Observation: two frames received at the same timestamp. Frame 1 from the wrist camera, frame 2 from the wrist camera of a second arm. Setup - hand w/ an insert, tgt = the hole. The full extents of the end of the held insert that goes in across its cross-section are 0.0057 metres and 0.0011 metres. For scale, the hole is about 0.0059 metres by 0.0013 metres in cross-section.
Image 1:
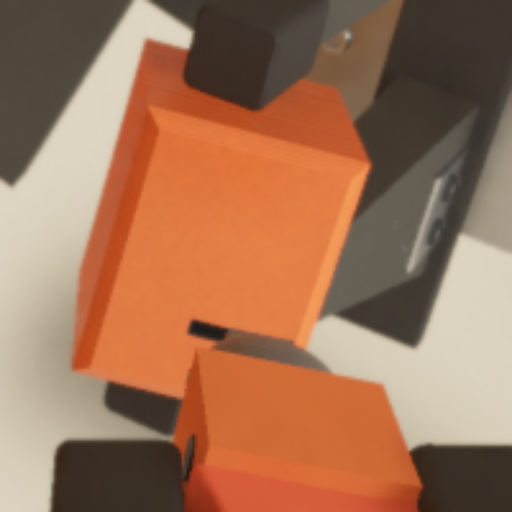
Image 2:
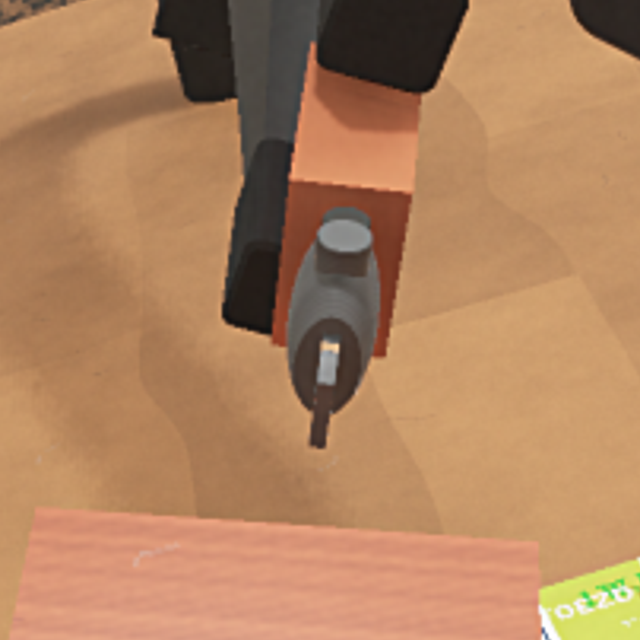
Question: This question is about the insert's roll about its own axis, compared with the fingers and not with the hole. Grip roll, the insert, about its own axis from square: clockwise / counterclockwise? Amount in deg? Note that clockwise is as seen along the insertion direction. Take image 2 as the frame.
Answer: clockwise, 12°
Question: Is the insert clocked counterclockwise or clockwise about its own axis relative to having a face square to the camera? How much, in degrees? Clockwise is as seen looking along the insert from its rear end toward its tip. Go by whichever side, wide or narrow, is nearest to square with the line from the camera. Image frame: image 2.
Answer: counterclockwise, 1°
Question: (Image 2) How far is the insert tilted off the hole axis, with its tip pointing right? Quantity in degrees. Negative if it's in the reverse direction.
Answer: -2
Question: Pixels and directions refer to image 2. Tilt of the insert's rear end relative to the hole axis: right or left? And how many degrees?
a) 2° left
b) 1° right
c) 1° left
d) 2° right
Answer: d
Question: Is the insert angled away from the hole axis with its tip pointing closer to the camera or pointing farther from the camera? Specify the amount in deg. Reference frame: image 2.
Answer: 0°
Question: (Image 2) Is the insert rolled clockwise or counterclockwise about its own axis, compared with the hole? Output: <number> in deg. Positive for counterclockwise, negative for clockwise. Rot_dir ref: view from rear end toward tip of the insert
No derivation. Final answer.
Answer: +3
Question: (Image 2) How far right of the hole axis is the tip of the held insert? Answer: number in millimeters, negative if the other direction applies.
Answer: +7
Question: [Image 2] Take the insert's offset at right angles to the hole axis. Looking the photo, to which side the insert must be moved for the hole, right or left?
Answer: Left
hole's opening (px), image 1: [220, 334]
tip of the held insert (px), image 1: [259, 339]
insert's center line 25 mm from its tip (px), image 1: [290, 473]
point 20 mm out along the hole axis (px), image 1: [232, 429]
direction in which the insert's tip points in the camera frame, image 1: [0.02, -0.34, 0.94]
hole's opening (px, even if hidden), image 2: [182, 605]
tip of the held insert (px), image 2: [321, 416]
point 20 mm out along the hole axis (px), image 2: [211, 383]
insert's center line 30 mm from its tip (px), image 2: [354, 147]
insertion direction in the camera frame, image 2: [-0.14, 0.70, -0.69]
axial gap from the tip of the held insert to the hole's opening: 17 mm
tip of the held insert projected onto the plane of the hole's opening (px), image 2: [307, 609]
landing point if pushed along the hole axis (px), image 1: [246, 266]
